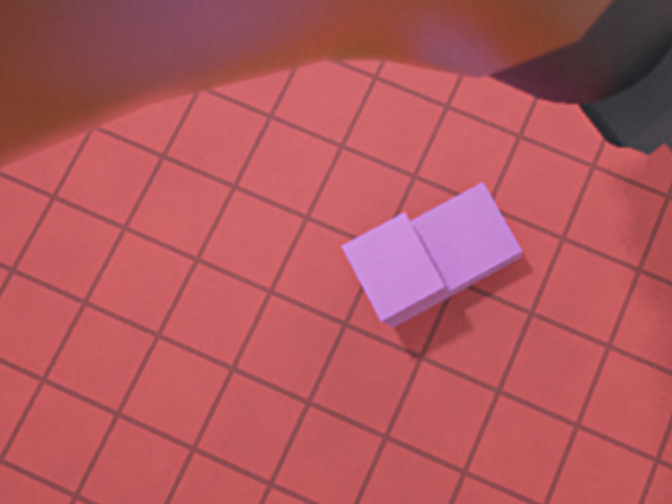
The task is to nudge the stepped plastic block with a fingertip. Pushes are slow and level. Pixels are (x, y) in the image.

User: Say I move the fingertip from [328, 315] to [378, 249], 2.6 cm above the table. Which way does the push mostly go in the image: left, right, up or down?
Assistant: up

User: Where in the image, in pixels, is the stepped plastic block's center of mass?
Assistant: [425, 259]

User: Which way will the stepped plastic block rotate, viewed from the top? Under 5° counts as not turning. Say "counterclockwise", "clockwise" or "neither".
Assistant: clockwise
